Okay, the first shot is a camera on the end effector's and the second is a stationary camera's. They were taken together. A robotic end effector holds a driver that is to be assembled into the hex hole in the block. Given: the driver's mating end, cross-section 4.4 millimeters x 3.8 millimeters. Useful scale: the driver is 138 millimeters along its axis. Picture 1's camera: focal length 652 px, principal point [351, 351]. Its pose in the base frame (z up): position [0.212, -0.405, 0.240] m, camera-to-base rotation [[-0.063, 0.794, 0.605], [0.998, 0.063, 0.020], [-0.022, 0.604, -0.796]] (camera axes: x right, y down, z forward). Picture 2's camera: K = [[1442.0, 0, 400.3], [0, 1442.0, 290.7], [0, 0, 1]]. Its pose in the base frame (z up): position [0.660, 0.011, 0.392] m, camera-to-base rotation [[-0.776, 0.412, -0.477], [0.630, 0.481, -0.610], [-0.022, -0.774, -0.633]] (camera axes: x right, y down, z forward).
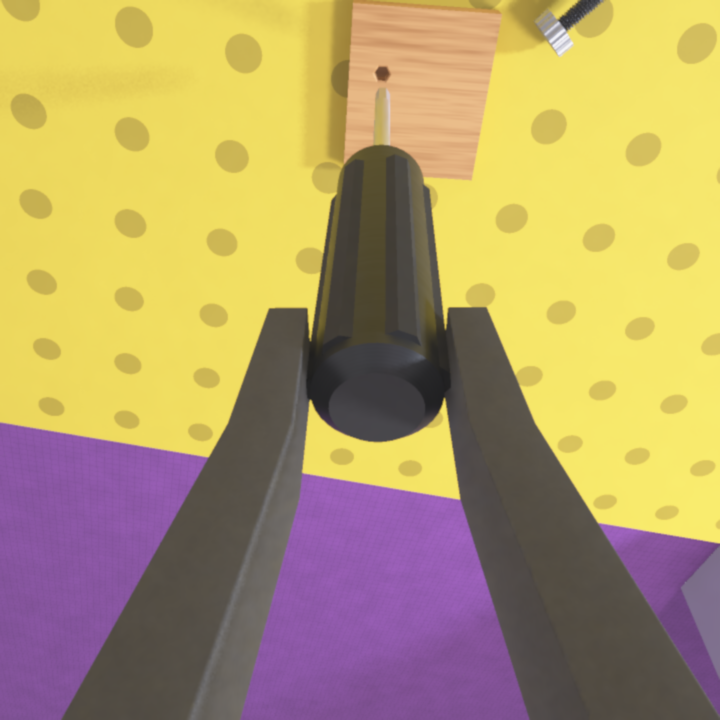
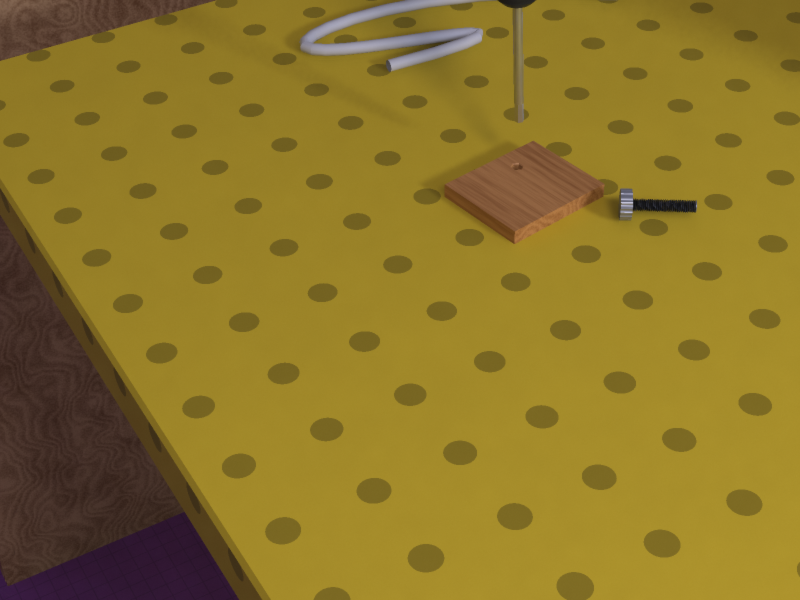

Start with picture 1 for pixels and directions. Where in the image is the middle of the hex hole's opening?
[381, 74]
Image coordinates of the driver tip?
[382, 93]
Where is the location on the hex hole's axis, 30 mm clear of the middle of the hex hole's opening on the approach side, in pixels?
[383, 100]
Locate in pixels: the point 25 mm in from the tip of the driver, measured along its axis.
[382, 123]
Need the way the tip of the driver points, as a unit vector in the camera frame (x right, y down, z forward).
[0.04, -0.64, 0.77]
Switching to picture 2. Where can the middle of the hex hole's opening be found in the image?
[517, 166]
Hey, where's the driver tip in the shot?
[519, 120]
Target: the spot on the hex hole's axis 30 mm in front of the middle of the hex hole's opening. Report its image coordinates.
[519, 111]
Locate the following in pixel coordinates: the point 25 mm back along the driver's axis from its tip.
[518, 73]
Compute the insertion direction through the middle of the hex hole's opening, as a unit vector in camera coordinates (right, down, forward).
[0.02, 0.77, 0.63]
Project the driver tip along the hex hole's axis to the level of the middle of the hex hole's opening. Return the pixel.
[517, 165]
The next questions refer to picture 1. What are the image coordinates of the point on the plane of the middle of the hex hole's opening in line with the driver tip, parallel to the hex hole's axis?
[381, 72]
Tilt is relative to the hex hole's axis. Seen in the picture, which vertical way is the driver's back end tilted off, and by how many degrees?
Down, 2°
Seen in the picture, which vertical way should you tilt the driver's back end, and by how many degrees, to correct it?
Up, 2°
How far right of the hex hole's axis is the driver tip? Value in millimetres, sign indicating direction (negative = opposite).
-0.2
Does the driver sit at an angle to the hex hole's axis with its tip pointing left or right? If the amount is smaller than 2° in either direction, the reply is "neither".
neither
